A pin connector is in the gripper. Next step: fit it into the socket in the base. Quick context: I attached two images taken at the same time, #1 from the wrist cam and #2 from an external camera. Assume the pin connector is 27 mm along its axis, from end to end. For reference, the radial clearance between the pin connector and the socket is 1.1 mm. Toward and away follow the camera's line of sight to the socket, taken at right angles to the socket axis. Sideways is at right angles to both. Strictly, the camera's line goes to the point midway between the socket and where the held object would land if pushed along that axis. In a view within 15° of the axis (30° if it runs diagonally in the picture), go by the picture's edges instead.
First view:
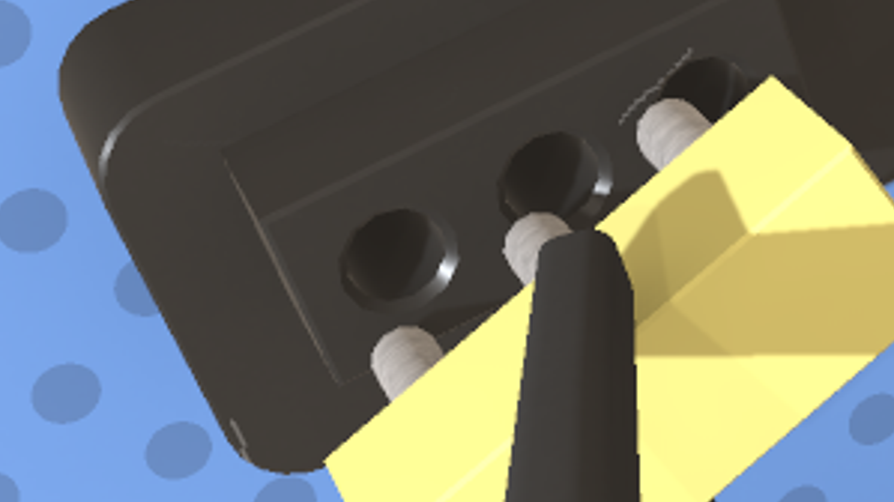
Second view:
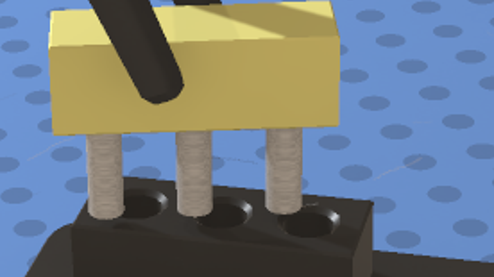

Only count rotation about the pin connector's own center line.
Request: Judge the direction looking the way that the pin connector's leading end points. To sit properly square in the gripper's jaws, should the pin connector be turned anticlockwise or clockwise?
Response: Clockwise
